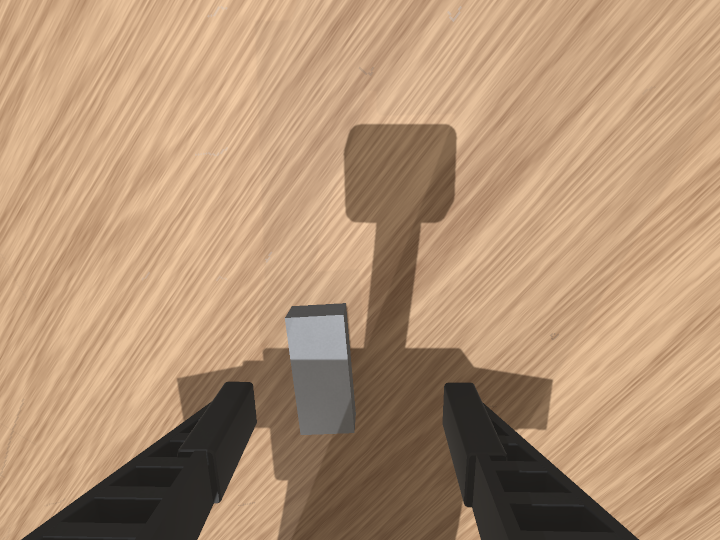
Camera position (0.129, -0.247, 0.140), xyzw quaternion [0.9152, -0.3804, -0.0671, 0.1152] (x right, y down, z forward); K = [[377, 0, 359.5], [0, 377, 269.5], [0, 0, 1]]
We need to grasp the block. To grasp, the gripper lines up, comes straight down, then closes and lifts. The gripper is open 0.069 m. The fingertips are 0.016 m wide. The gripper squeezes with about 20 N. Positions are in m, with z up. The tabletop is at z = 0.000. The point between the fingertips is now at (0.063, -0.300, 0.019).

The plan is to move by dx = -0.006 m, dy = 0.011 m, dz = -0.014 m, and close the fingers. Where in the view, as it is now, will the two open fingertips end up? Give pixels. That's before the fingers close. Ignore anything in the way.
(235, 375) and (406, 375)

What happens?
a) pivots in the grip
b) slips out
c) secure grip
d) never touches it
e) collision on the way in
c
